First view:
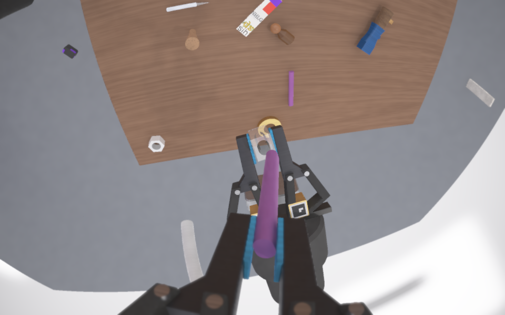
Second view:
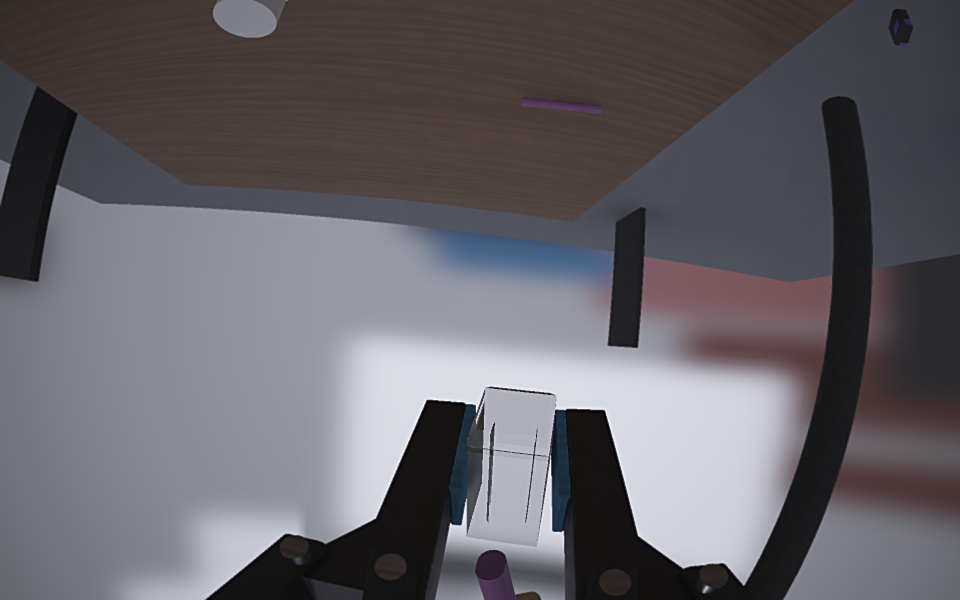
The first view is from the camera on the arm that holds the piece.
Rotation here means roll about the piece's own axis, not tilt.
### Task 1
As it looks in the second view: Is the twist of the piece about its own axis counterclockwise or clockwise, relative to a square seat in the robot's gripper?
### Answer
clockwise

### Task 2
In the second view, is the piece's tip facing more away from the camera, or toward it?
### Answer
toward

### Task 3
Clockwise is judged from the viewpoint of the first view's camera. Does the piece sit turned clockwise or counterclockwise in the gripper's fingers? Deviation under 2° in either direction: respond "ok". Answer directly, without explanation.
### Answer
counterclockwise
